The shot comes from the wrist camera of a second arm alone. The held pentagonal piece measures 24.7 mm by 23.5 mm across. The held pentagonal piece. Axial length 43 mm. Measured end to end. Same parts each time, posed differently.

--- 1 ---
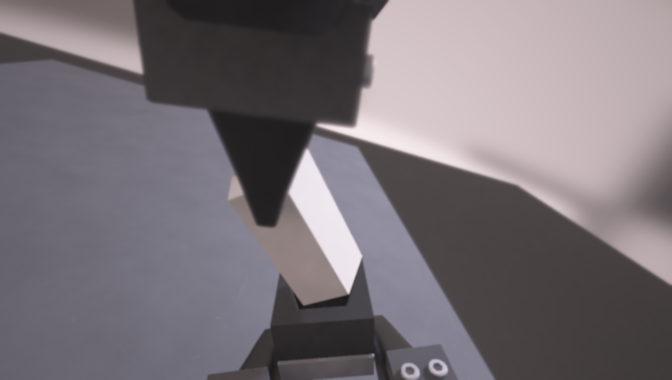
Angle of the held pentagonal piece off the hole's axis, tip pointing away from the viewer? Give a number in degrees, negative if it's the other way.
+4
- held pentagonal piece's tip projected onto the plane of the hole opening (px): (329, 292)
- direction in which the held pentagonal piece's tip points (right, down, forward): [0.39, 0.79, 0.47]
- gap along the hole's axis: 8 mm

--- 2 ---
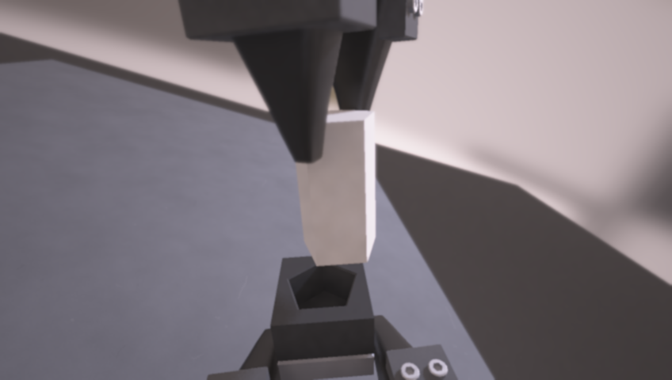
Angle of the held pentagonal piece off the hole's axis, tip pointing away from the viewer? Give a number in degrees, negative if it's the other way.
-3
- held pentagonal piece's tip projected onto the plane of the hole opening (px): (342, 285)
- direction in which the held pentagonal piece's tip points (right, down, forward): [0.05, 0.93, 0.38]
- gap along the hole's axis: 18 mm

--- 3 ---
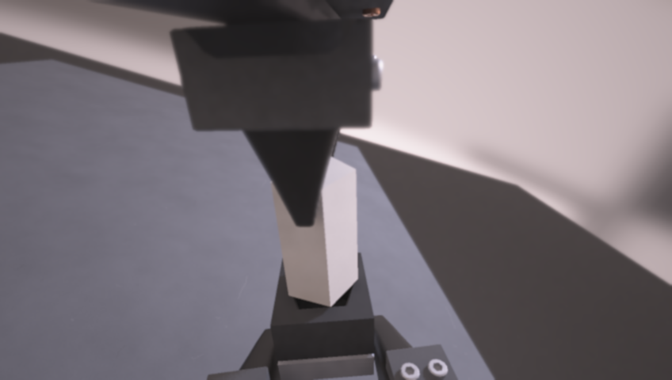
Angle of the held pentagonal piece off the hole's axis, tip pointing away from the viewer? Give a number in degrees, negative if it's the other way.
+2
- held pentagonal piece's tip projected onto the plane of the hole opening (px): (322, 284)
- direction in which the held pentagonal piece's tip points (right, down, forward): [0.05, 0.89, 0.46]
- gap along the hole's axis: 2 mm

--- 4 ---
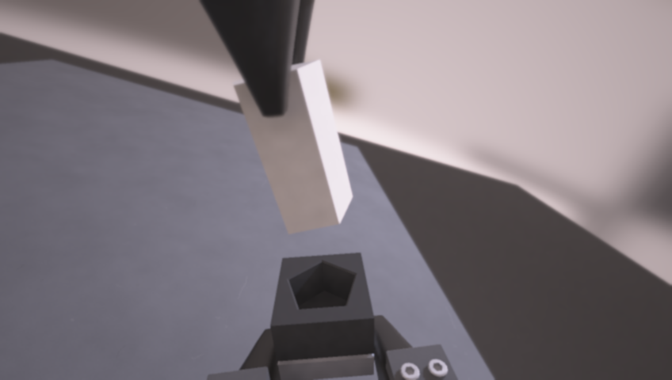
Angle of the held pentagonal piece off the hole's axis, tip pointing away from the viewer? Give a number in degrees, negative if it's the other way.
+1
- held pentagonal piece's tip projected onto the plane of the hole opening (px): (322, 284)
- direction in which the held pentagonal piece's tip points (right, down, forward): [0.23, 0.87, 0.45]
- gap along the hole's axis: 30 mm

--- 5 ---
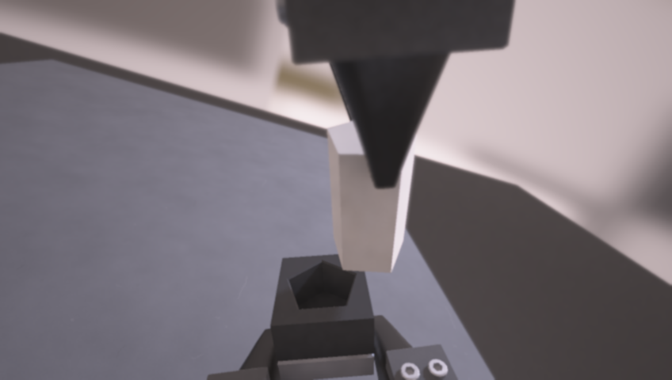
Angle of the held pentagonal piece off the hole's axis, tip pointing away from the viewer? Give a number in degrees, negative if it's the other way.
+11
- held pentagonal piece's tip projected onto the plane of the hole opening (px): (367, 279)
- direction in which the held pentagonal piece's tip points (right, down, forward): [0.04, 0.81, 0.59]
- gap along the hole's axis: 14 mm

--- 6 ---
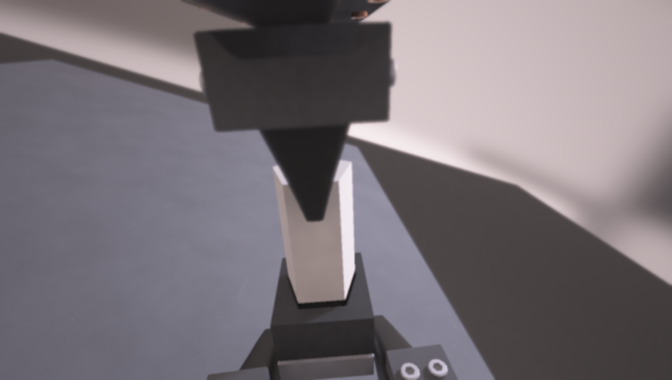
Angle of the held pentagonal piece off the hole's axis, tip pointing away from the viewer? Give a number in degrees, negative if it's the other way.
0
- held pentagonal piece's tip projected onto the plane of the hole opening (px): (322, 283)
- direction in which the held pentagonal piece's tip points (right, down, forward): [0.05, 0.91, 0.42]
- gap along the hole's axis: 2 mm
